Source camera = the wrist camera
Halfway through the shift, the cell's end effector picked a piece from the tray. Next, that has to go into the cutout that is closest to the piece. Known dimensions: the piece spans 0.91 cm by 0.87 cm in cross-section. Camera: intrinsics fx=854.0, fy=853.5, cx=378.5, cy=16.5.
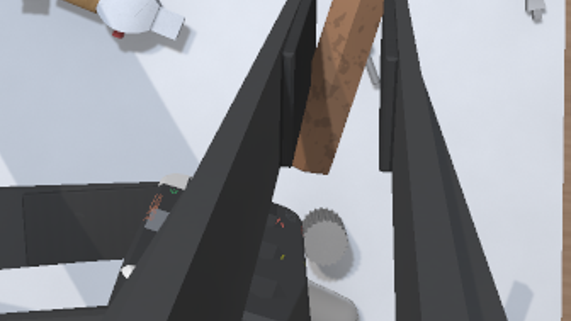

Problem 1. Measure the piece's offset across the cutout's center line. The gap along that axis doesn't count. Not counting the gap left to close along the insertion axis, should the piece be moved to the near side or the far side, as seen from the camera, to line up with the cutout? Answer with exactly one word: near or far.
near
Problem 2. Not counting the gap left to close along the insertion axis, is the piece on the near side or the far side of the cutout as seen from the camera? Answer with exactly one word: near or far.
far
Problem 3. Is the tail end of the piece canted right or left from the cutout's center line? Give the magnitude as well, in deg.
2° left
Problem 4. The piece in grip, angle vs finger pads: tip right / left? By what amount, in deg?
16° left
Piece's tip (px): x=304, y=165
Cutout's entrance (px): x=261, y=286
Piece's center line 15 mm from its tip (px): x=330, y=86
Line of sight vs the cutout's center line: 68°
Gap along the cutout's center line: 22 mm
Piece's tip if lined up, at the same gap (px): x=304, y=170
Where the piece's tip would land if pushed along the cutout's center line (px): x=262, y=278
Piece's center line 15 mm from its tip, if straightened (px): x=333, y=87
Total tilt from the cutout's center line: 2°
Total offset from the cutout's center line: 3 mm
